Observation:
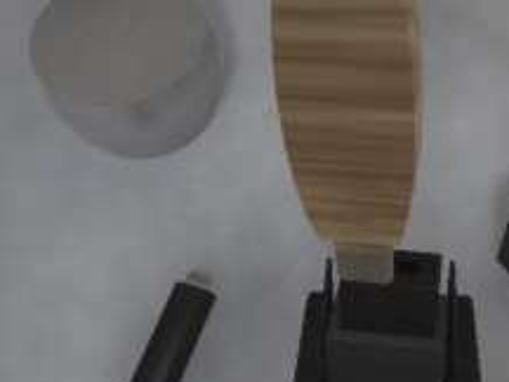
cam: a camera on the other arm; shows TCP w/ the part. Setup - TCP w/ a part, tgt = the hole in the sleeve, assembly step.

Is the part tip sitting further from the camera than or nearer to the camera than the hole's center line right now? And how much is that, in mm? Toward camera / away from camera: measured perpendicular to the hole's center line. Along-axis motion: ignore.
2.6 mm nearer
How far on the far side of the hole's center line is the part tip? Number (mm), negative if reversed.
-2.6
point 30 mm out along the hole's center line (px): (403, 18)
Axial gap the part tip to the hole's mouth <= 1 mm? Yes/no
yes
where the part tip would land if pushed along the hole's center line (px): (365, 278)
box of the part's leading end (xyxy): [337, 267, 394, 284]
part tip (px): (365, 275)
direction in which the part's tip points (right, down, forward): [0.04, 0.73, 0.68]
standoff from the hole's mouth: 0.4 mm
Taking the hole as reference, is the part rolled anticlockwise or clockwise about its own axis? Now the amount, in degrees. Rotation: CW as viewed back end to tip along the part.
3.3° clockwise
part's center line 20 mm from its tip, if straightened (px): (368, 121)
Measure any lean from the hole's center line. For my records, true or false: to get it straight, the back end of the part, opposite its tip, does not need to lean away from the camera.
False
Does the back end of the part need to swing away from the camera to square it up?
Yes
